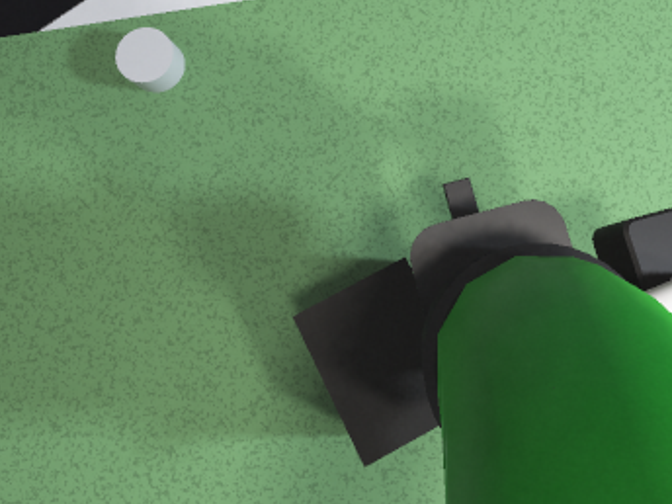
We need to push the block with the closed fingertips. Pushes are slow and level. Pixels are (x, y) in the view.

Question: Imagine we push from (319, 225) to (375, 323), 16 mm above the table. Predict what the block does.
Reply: It slides along with almost no turn.
